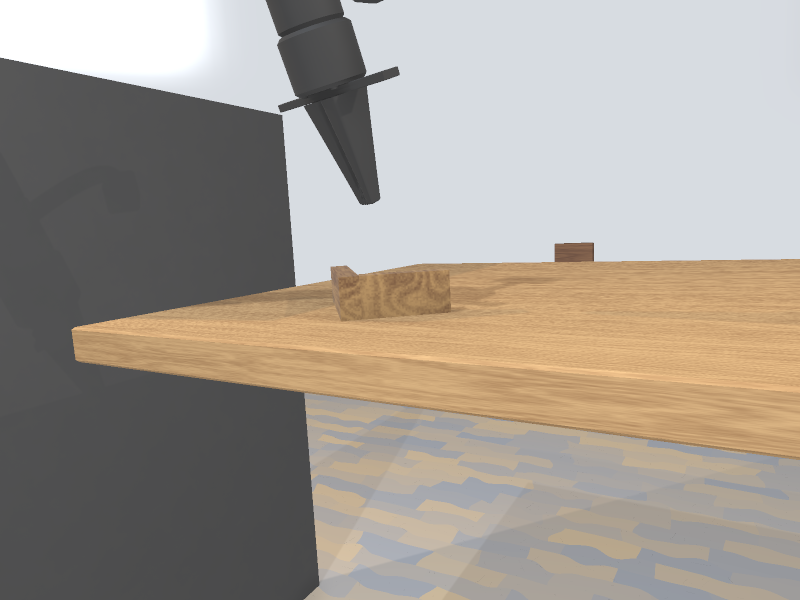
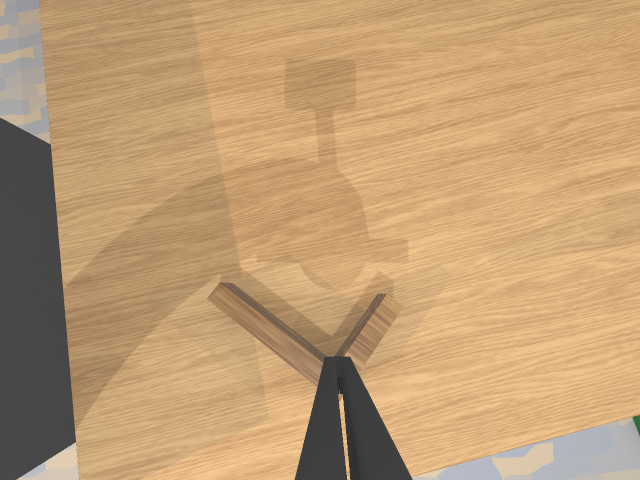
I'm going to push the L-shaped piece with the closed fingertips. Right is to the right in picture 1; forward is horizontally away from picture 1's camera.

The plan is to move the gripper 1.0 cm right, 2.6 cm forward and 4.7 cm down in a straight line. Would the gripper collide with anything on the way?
No
